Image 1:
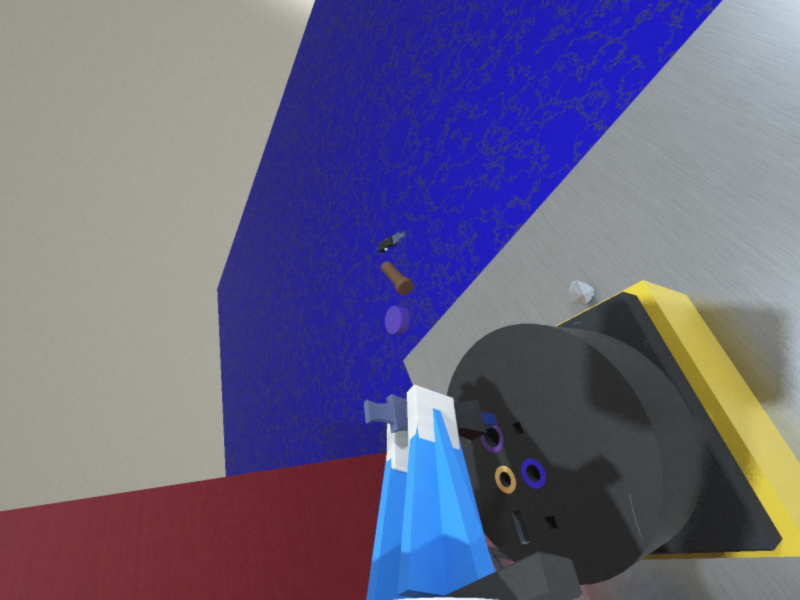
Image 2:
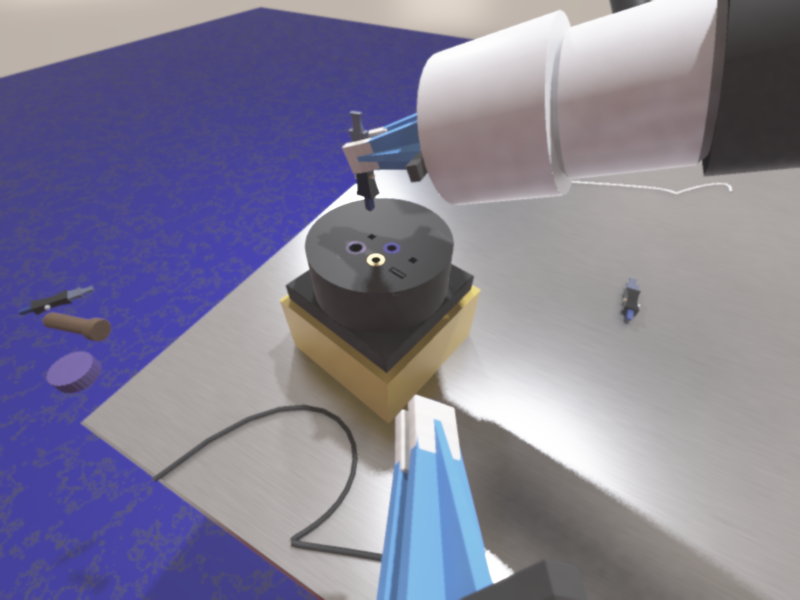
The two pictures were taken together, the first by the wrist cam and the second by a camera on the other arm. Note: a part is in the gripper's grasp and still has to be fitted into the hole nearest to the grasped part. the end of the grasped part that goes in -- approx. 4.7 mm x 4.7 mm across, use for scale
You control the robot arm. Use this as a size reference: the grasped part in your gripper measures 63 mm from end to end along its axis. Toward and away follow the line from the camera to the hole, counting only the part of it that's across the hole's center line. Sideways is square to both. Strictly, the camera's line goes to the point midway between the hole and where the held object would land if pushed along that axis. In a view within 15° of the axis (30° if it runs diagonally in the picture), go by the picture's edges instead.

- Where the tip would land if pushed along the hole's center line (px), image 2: (371, 232)
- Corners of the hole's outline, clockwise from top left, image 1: (511, 424), (519, 421), (523, 432), (515, 435)

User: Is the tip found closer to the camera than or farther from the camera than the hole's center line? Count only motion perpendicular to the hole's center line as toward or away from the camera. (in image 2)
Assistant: Farther

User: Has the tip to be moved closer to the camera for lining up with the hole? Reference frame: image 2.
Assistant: Yes
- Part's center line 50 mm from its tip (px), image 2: (359, 135)
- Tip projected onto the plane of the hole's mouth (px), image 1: (520, 418)
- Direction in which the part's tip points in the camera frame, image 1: [0.82, 0.23, 0.52]

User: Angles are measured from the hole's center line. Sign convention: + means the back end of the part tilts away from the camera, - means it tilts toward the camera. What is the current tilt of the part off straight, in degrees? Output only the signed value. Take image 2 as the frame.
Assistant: +5

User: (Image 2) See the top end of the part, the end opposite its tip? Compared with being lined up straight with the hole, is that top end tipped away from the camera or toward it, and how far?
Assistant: Away from the camera, 5 degrees.
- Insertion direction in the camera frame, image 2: [-0.01, 0.67, 0.74]
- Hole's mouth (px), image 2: (371, 236)
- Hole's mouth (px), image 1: (517, 428)
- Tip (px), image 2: (370, 210)
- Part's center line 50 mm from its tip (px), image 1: (397, 413)
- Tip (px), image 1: (494, 421)

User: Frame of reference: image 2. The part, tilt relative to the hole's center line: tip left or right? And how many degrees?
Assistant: Right, 5°

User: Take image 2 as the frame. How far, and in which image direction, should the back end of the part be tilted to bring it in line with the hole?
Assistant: 5° to the right
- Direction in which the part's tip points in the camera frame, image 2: [0.08, 0.73, 0.68]
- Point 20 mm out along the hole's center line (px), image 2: (370, 213)
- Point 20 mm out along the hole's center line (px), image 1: (488, 432)

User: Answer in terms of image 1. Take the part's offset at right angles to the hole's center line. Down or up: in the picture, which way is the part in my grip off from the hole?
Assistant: up
